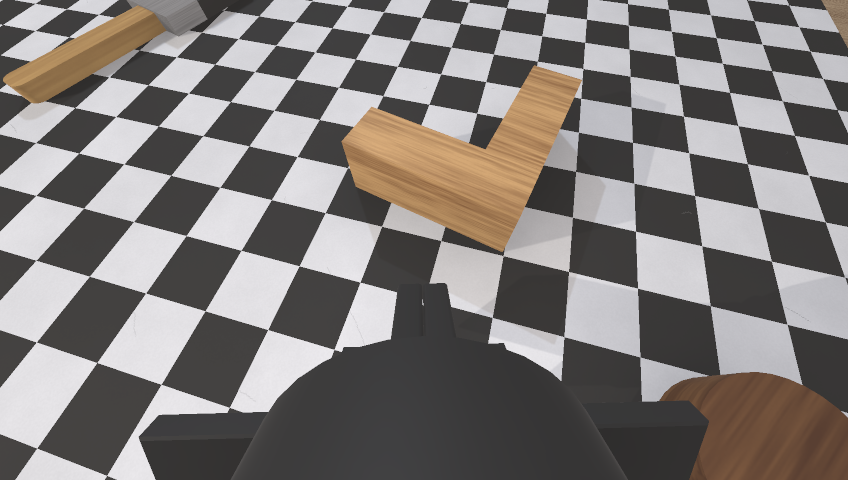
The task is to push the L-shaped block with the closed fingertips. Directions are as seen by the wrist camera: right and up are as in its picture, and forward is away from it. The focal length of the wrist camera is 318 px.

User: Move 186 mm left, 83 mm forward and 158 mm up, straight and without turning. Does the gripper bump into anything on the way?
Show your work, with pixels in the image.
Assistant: Path of the gripper's tip: [423, 309] to [127, 30]
Height above the table: 19 mm to 19 mm
Nothing is in the way.
Answer: No.
